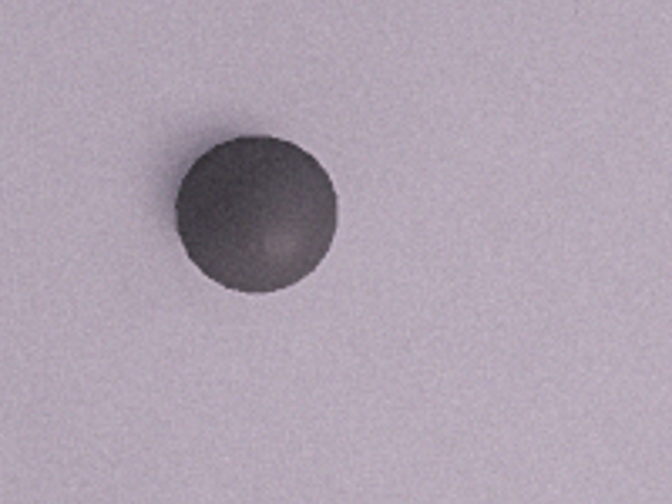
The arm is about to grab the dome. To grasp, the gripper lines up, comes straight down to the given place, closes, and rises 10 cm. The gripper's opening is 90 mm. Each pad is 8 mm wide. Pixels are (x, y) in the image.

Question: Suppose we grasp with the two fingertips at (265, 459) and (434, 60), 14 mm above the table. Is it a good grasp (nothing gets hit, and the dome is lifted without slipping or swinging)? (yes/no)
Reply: no
